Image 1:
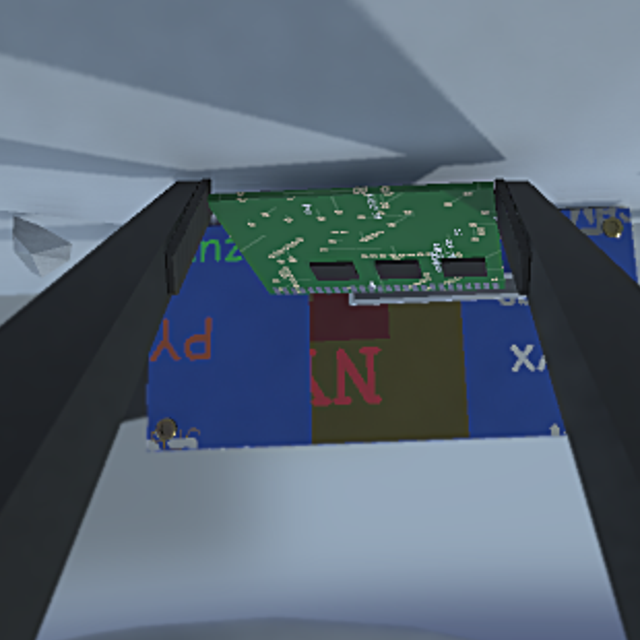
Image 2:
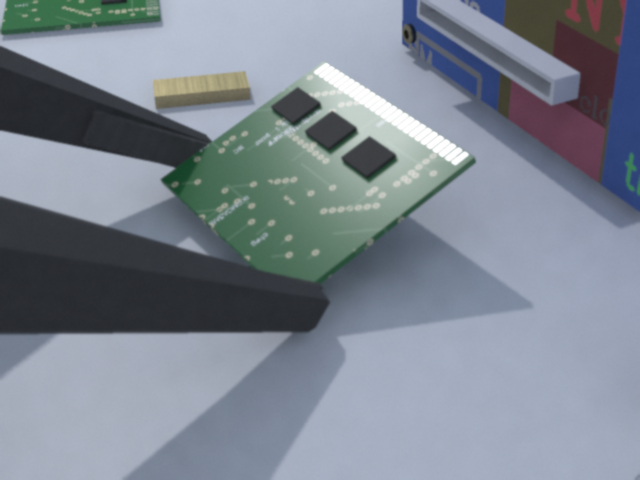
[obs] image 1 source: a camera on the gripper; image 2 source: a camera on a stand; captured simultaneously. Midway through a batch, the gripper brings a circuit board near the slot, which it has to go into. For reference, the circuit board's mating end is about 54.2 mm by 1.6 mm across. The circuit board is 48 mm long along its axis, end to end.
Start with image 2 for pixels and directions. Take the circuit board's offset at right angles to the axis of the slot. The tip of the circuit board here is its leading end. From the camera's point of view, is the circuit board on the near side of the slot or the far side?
The near side.
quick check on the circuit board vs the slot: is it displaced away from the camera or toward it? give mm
toward the camera, 16.4 mm
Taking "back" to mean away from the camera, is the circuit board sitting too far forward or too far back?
too far forward
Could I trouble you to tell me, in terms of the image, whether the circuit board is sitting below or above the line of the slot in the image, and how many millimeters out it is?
Below, 9.0 mm
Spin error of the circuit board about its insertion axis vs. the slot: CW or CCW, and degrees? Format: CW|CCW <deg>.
CW 2
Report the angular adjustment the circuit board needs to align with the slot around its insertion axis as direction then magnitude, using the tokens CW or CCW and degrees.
CCW 2
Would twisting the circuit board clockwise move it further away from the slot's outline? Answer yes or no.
Yes
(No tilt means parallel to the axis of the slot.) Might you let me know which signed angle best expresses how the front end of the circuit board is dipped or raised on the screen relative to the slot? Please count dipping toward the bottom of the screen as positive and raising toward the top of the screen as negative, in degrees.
-21°
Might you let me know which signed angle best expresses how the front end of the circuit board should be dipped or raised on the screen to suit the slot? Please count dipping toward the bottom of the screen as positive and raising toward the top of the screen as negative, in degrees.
+21°
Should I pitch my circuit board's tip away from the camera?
Yes.
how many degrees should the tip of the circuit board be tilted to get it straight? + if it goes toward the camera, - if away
-5°
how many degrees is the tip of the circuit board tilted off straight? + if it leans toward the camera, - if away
+5°
